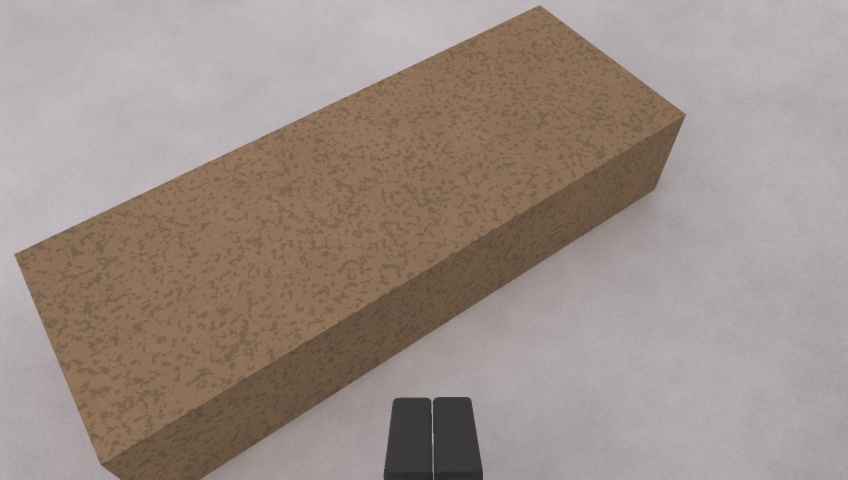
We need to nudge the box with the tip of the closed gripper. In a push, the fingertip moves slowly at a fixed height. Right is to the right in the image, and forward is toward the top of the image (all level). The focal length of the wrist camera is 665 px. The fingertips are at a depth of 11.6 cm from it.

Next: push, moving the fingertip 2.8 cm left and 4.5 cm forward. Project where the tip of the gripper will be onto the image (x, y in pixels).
(301, 256)

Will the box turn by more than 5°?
Yes

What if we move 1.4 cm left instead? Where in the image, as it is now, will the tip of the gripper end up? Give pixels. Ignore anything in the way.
(351, 469)

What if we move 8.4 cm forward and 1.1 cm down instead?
(430, 153)
